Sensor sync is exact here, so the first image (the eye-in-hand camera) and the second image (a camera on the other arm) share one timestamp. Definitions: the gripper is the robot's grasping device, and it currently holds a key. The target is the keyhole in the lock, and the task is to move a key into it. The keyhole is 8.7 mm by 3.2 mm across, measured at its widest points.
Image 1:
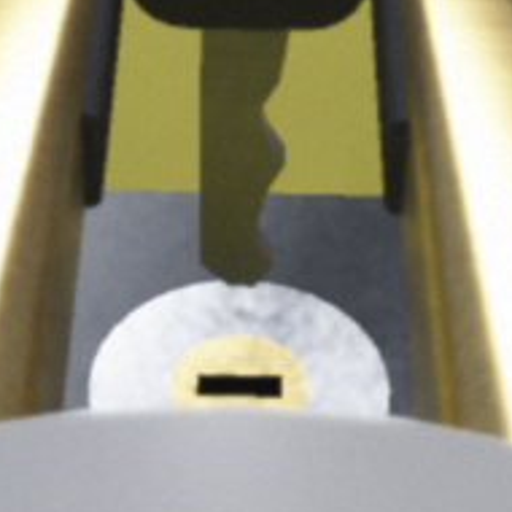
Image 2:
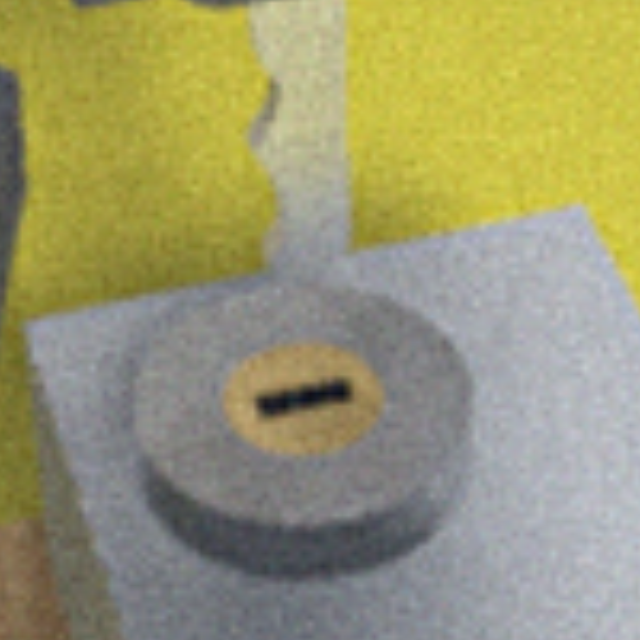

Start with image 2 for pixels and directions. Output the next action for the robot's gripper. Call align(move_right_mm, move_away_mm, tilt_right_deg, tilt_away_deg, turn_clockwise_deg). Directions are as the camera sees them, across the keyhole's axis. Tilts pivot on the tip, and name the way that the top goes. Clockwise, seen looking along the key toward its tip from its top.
align(0.0, 0.0, 0, 0, 0)
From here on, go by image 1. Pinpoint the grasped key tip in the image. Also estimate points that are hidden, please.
(241, 278)
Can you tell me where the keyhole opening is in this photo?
(239, 386)
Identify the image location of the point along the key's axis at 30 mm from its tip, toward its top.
(246, 28)
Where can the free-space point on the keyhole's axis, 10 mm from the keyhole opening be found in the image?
(240, 314)
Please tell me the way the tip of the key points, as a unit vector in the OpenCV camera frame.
[-0.01, 0.83, 0.56]
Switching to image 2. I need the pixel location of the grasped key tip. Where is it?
(299, 274)
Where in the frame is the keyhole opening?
(303, 398)
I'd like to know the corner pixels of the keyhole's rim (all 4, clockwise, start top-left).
(251, 396), (345, 375), (356, 400), (260, 421)
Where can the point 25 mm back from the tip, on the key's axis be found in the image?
(292, 44)
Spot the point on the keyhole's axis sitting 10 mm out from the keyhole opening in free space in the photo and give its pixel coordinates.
(300, 316)
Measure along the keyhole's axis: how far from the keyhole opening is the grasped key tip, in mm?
14.9 mm
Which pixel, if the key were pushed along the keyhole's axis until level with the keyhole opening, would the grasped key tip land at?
(303, 398)
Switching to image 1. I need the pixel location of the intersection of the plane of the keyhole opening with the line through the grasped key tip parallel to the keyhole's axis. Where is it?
(239, 386)
